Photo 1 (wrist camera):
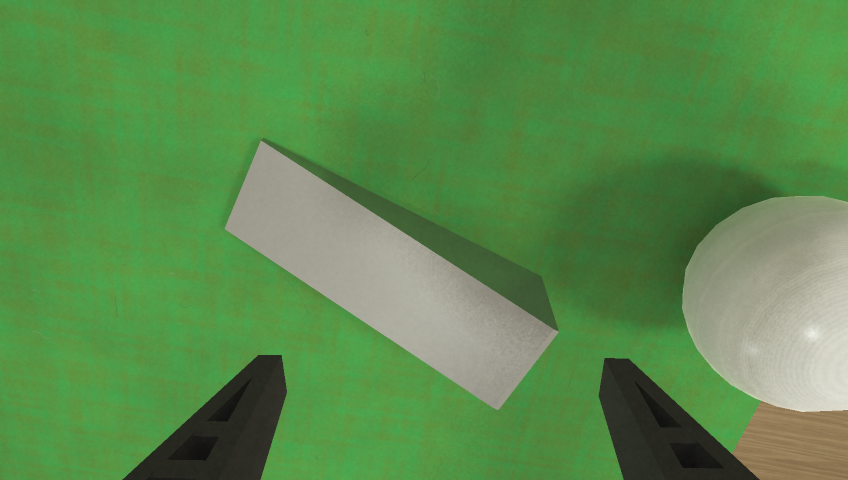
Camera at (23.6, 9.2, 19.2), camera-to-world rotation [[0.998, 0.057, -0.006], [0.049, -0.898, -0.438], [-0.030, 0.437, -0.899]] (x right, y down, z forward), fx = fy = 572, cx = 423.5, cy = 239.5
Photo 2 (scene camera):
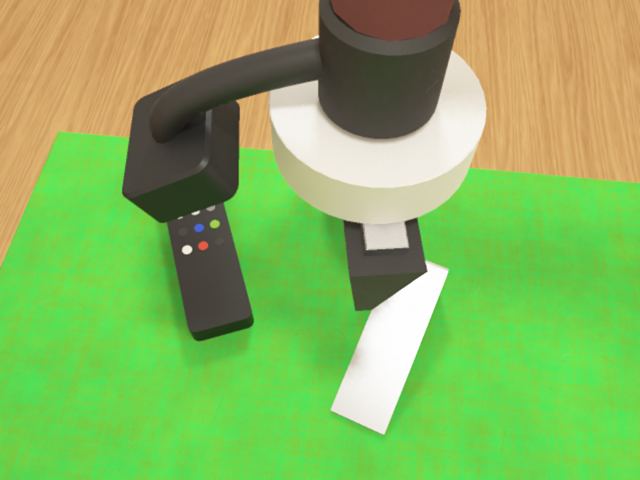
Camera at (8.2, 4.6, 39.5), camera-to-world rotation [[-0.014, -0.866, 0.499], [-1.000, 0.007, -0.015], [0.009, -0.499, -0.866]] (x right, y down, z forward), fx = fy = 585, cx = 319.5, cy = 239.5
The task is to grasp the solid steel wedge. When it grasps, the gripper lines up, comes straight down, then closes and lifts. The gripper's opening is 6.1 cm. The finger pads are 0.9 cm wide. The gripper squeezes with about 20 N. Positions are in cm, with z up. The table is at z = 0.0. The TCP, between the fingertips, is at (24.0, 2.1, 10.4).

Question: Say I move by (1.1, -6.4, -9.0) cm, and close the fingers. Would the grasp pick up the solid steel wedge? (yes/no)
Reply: no
